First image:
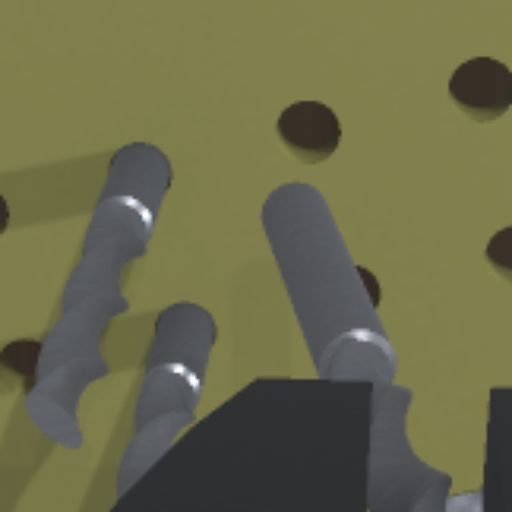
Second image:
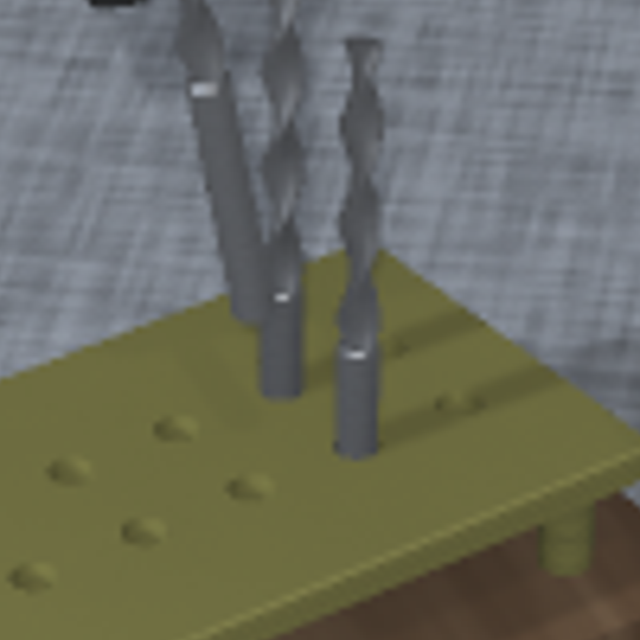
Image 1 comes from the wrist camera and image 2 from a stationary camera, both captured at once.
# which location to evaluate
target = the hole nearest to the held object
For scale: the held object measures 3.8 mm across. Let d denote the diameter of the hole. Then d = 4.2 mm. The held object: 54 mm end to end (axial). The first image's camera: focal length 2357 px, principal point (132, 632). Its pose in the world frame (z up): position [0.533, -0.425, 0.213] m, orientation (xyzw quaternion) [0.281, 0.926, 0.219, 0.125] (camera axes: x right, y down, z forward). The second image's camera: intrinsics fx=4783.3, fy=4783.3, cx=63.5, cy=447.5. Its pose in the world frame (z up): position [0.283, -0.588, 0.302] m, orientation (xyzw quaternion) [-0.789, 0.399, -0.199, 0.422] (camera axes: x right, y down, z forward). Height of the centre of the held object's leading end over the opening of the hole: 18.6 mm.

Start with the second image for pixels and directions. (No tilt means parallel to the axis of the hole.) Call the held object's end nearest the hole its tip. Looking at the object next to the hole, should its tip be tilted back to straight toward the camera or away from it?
Its tip should be tilted back toward the camera.
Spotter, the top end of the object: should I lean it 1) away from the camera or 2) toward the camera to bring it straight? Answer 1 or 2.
1
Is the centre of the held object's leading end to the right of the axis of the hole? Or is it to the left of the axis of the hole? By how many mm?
0 mm
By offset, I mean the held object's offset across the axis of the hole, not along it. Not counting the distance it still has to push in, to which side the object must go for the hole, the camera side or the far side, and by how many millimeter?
To the far side, 1 mm.
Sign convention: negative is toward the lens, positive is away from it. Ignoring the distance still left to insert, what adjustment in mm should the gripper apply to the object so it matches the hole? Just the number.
1
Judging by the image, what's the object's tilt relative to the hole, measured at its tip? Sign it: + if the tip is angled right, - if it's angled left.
9°
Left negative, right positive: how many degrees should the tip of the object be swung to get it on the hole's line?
-9°
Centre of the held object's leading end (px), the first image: (293, 212)
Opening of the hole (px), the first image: (307, 132)
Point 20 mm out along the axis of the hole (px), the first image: (292, 234)
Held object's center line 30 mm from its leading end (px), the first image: (377, 414)
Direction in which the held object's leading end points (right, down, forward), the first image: [-0.07, -0.47, 0.88]
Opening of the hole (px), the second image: (251, 488)
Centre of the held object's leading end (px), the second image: (255, 313)
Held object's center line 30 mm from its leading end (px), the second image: (195, 20)
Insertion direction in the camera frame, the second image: [0.02, 0.83, 0.56]
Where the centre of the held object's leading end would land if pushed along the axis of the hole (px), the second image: (255, 493)
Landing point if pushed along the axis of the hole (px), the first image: (308, 119)
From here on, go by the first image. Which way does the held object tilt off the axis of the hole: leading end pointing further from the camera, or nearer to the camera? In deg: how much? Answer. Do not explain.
Further, 2 degrees
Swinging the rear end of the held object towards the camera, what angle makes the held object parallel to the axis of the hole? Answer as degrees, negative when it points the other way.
-2
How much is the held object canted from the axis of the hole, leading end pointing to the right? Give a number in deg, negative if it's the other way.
-10
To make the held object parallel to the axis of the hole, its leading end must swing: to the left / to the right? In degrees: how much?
Right, 10 degrees
